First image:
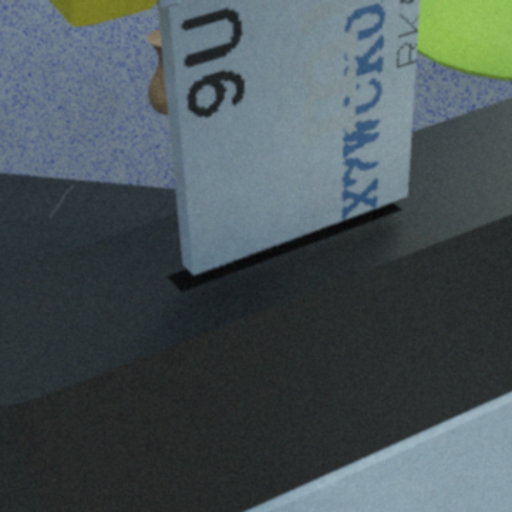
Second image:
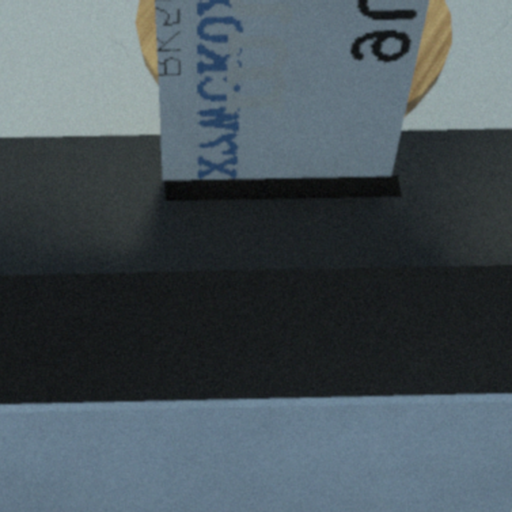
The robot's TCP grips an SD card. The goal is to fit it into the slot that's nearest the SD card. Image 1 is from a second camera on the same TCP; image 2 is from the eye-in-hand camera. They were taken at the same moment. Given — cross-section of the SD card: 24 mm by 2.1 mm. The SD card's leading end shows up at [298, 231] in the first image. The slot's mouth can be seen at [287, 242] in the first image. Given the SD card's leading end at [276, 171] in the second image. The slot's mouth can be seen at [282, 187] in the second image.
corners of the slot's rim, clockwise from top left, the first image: [166, 276], [384, 196], [403, 210], [181, 292]
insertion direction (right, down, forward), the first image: [0.07, 0.74, 0.67]
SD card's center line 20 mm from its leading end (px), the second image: [290, 12]
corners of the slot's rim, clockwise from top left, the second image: [164, 179], [398, 174], [401, 196], [164, 201]
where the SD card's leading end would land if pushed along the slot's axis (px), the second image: [275, 181]
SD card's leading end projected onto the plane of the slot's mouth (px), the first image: [298, 244]
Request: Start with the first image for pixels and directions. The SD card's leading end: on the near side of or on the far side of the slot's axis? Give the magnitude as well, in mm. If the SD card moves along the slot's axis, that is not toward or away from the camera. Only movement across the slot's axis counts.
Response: near side, 0.4 mm
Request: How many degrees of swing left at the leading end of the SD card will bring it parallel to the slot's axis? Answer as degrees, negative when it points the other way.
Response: 0.0
